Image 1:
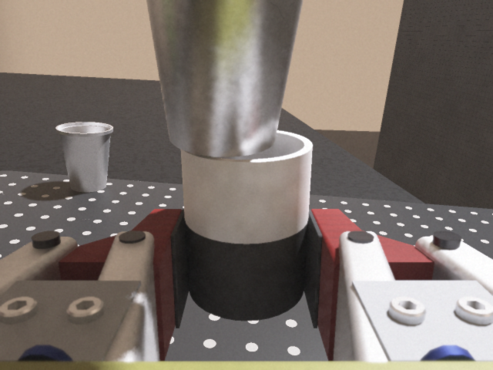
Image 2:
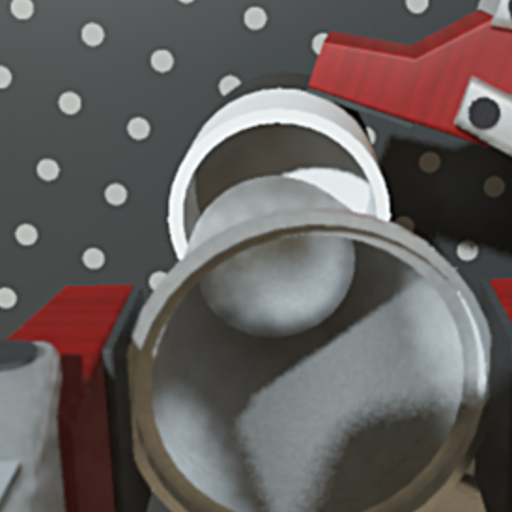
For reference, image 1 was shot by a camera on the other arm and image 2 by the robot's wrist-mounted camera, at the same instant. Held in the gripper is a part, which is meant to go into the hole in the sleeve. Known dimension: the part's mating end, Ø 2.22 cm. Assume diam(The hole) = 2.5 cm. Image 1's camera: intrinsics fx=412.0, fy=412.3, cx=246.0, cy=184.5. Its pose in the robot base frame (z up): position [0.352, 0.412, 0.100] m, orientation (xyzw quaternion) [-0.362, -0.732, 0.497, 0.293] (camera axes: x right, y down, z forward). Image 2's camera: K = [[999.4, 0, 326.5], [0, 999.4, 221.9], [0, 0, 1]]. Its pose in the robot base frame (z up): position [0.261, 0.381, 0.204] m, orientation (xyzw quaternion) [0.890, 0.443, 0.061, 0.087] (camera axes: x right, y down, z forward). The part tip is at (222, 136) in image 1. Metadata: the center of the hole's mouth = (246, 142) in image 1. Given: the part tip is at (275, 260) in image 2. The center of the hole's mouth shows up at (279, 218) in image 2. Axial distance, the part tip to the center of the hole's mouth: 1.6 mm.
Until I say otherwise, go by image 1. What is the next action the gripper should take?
Swing the part's back end 2 deg left and 6 deg farther from the camera, pivoting on its tip. Move the part 5.1 mm right and 1.0 mm farther from the camera. Then push it straight in.
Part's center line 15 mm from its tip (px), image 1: (223, 63)
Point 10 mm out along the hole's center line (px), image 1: (246, 95)
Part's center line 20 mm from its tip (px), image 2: (291, 316)
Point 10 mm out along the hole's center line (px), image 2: (277, 241)
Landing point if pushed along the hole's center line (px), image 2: (275, 256)
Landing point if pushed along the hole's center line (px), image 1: (222, 144)
